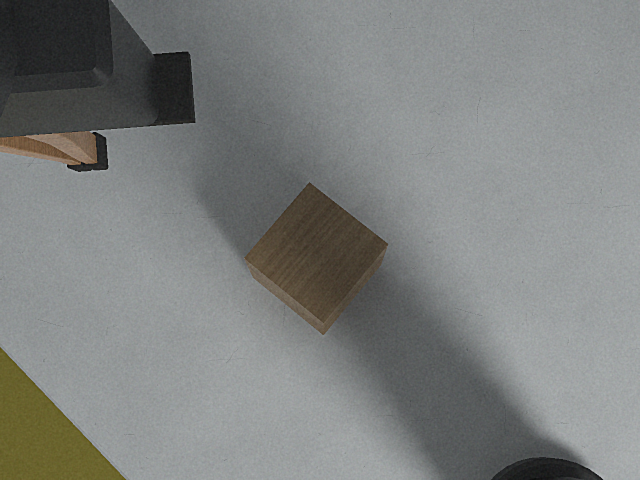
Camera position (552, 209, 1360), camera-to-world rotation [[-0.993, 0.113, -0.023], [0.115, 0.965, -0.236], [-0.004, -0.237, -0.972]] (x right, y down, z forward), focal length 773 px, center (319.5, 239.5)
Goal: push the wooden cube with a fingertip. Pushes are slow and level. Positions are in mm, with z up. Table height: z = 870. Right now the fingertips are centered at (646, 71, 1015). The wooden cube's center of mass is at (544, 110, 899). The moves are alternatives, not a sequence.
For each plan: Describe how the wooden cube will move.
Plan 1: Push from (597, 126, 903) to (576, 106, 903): It slides, and turns clockwise by about 20° (seen from above).
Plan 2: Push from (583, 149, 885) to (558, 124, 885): It slides along with almost no turn.
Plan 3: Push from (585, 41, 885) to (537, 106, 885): It slides, and turns clockwise by about 25° (seen from above).
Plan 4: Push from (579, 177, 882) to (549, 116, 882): It slides along with almost no turn.
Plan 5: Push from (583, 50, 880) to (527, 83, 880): It slides, and turns clockwise by about 45° (seen from above).
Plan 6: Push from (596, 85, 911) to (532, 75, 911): It slides, and turns clockwise by about 30° (seen from above).
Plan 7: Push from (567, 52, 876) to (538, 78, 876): It slides, and turns clockwise by about 30° (seen from above).
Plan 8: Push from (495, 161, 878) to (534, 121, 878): It slides along with almost no turn.
